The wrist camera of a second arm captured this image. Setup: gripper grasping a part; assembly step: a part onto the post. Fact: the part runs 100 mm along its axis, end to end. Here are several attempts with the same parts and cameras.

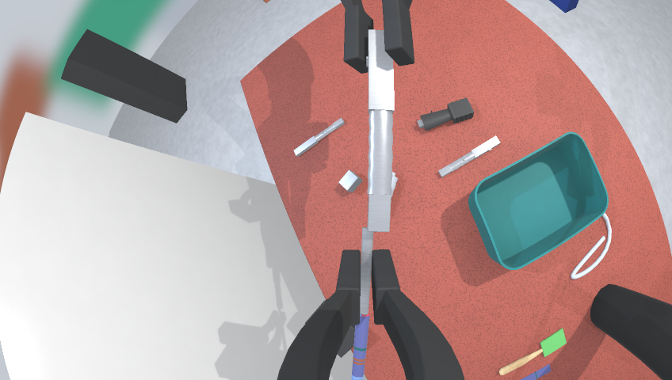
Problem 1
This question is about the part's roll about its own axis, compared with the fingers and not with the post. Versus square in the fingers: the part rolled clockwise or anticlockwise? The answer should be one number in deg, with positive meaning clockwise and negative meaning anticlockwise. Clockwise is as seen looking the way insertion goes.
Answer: -31
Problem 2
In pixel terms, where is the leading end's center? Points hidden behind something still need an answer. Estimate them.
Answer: (378, 230)
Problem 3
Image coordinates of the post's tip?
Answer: (368, 227)
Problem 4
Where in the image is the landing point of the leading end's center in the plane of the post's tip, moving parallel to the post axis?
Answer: (378, 230)
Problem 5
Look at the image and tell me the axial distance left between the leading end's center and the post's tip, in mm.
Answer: 0.1 mm

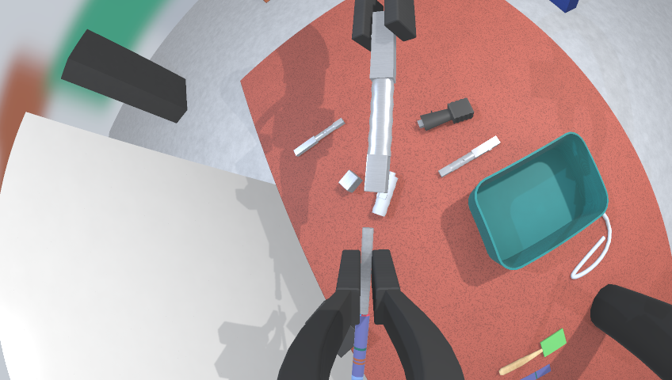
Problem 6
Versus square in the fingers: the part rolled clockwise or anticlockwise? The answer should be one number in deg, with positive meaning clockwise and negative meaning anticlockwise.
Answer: -23
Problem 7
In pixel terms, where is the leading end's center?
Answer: (376, 192)
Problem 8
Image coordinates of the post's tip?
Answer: (368, 227)
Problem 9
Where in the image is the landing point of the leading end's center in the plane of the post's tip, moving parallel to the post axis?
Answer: (374, 230)
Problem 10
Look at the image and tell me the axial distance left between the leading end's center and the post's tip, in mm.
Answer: 17.8 mm

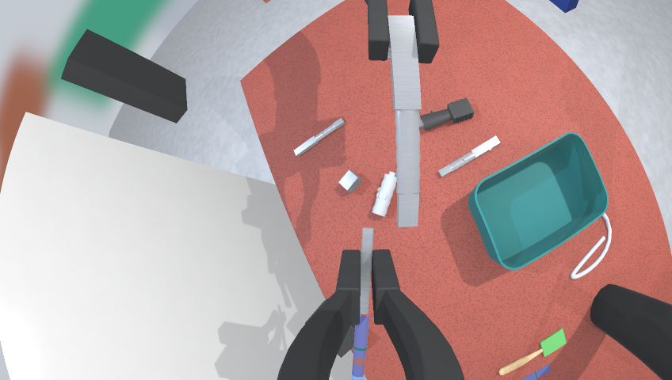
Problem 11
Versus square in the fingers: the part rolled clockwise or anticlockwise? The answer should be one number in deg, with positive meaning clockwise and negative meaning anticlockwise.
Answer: -1
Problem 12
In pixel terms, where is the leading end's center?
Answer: (407, 224)
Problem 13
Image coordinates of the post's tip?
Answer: (368, 227)
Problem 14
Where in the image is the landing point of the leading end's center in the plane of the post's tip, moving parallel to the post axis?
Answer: (406, 228)
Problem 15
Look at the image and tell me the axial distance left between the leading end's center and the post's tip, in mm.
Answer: 2.0 mm

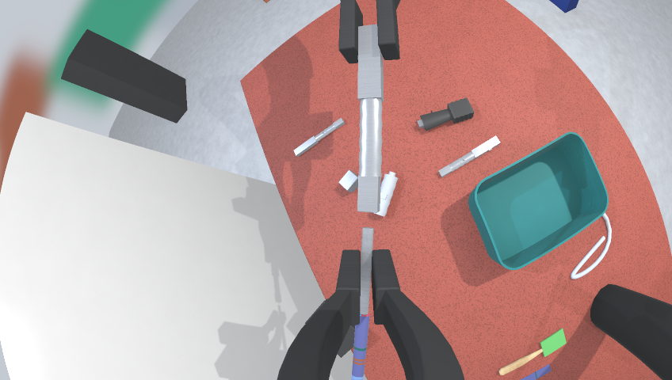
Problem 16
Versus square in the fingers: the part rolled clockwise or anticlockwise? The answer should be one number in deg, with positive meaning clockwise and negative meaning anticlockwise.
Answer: 0
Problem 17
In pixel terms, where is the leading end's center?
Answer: (368, 211)
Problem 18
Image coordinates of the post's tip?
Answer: (368, 227)
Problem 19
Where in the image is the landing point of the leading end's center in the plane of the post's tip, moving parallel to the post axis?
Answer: (368, 227)
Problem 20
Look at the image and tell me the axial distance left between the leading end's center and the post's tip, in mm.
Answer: 8.1 mm

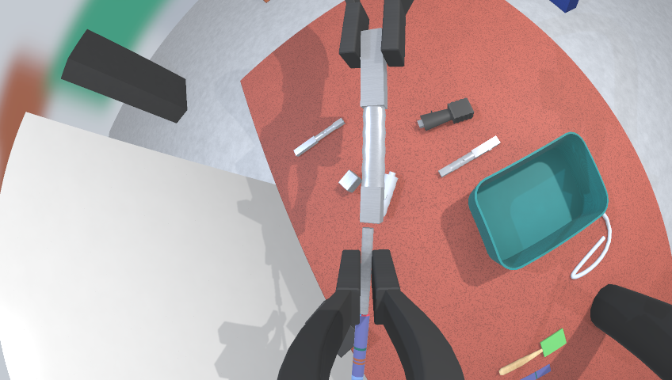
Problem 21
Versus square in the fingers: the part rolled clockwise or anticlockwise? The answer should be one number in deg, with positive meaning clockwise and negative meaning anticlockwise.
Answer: 2
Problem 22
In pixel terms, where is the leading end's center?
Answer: (371, 222)
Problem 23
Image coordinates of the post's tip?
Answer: (368, 227)
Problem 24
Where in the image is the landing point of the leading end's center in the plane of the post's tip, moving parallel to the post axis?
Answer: (371, 228)
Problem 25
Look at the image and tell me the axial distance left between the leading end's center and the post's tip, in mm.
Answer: 3.4 mm

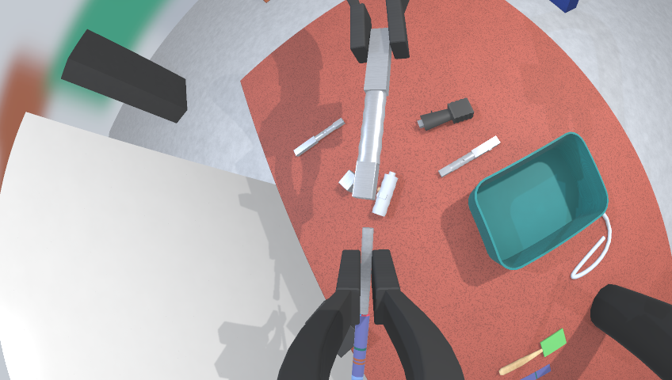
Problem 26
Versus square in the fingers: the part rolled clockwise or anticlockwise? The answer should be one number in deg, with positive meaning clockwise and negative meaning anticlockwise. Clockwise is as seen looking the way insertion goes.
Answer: 0
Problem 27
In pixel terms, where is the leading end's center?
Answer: (363, 198)
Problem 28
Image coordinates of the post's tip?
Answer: (368, 227)
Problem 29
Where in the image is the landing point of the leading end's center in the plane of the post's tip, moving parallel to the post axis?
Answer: (362, 228)
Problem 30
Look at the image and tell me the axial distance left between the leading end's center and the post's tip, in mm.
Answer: 14.5 mm

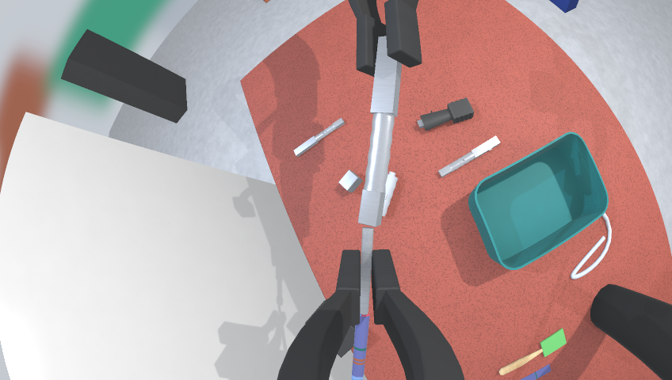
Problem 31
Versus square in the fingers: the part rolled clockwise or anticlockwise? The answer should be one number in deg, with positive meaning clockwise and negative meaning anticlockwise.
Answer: -22
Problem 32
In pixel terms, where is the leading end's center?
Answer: (369, 224)
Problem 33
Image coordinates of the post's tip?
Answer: (368, 227)
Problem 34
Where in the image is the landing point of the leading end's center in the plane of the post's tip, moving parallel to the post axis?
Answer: (369, 226)
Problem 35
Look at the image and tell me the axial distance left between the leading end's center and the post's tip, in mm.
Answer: 1.3 mm

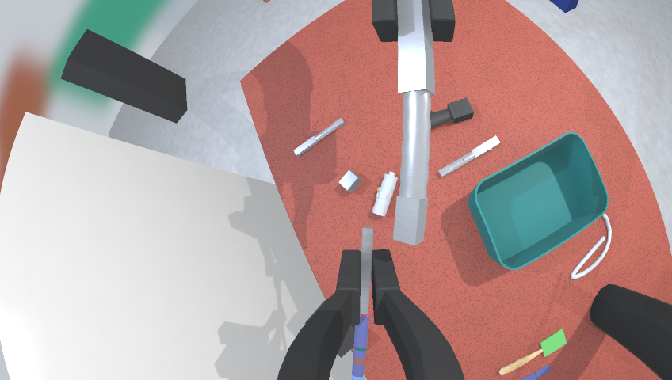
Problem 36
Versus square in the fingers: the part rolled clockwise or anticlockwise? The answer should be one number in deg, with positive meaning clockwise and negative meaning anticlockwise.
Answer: 27
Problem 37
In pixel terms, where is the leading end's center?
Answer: (408, 240)
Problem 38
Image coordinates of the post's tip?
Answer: (368, 227)
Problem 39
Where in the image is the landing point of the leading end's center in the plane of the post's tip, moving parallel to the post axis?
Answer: (407, 242)
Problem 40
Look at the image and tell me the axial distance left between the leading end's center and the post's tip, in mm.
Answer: 0.6 mm
